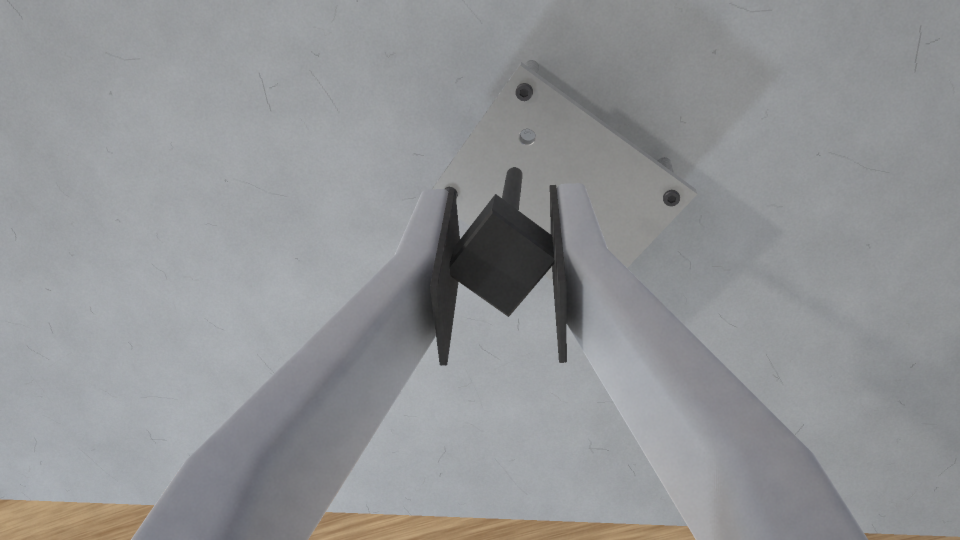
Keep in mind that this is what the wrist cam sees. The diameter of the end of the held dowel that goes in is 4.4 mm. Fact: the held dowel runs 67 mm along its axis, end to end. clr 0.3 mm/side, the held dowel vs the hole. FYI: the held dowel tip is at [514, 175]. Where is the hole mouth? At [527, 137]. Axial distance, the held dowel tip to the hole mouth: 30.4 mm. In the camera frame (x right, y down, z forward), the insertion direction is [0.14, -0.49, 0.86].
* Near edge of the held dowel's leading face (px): [516, 167]
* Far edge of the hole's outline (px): [525, 144]
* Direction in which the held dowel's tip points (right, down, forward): [0.08, -0.37, 0.93]
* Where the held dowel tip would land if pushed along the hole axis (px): [524, 137]
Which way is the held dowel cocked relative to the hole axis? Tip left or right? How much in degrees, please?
1° left
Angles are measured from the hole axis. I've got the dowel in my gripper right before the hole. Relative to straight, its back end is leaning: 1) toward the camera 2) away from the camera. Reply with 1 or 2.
1
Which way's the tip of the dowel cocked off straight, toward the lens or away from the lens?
Away
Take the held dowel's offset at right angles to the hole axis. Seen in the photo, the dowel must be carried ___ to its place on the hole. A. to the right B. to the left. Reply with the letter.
A
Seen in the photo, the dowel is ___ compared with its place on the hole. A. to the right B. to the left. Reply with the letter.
B
